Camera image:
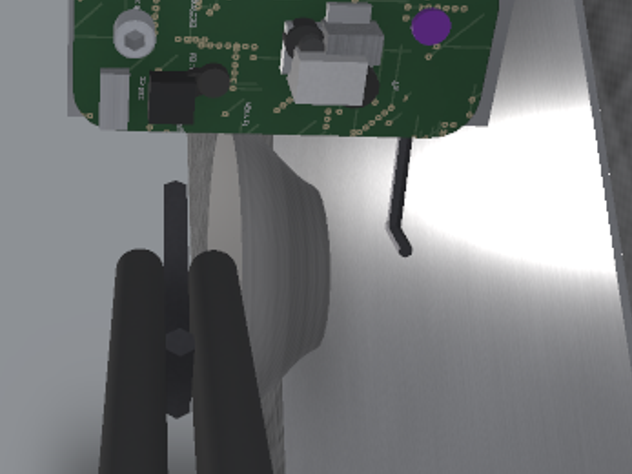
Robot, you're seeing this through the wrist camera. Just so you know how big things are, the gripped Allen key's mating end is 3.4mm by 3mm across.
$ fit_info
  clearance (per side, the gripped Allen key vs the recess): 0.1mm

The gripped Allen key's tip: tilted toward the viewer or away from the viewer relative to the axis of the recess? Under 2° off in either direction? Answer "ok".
toward

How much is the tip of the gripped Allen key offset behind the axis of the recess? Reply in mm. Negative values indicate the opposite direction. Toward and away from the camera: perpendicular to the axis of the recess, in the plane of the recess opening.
+5.9
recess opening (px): (134, 40)
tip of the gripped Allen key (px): (175, 187)
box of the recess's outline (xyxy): [124, 30, 145, 50]
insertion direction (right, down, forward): [-0.03, -0.44, 0.90]
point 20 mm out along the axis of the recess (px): (137, 97)
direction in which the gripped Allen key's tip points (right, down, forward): [0.02, -0.67, 0.74]
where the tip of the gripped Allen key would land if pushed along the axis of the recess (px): (164, 71)
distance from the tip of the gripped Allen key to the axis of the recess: 7.3 mm
